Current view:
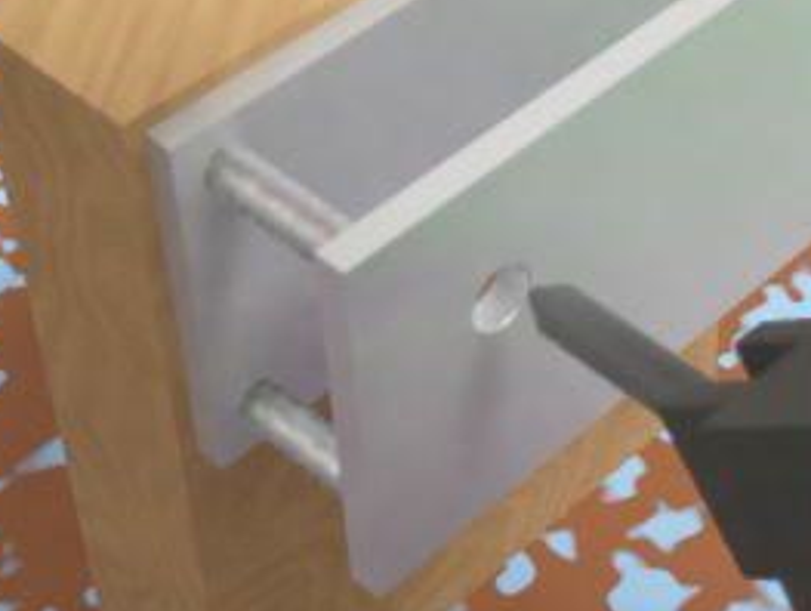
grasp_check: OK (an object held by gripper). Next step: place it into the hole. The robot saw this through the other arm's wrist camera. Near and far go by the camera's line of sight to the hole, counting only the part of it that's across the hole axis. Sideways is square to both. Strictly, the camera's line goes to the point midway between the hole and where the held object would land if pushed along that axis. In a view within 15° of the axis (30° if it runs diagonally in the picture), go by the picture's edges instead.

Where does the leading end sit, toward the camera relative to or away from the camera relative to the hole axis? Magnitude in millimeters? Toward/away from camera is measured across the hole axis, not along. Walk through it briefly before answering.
Leading end at (532, 292), hole at (501, 297)
Gap along the axis ≈ 3.8 mm
Pushed straight in, it lands at (501, 271)
Its miss has a component of 13.9 px toward the camera
Scale that way ≈ 5.82 px/mm
Offset = 13.9 / 5.82 = 2.4 mm
Final answer: Toward, 2.4 mm
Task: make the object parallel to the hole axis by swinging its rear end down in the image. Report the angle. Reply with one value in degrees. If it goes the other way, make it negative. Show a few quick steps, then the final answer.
Leading end at (532, 292)
10 mm back along its center line: (616, 350)
If it were straight, that would be at (618, 348)
The difference has a component of 2.2 px down in the image
At about 11.84 px/mm, that's 2.2 / 11.84 = 0.2 mm
Its rear end leans asin(0.2 / 10) = 1° that way, so its leading end points up in the image
Final answer: -1
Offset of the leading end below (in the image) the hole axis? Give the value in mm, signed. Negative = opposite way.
-1.9
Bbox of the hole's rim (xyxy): [474, 262, 528, 331]
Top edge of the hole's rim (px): (522, 264)
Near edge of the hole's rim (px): (484, 286)
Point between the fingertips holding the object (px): (749, 447)
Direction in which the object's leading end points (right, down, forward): [-0.67, -0.40, 0.62]
